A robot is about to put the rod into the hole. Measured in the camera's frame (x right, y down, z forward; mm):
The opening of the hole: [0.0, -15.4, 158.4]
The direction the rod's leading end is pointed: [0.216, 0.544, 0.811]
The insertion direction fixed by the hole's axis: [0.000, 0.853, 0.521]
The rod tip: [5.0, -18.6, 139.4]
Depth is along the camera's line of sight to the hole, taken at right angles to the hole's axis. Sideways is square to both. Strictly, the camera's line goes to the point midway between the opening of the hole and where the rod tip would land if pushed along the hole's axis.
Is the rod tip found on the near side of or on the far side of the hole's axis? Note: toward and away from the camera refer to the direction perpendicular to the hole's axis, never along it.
Near side

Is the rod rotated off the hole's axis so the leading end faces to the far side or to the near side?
Far side

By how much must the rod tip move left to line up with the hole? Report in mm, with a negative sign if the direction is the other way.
5.2

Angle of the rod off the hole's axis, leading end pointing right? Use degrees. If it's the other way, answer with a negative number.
12
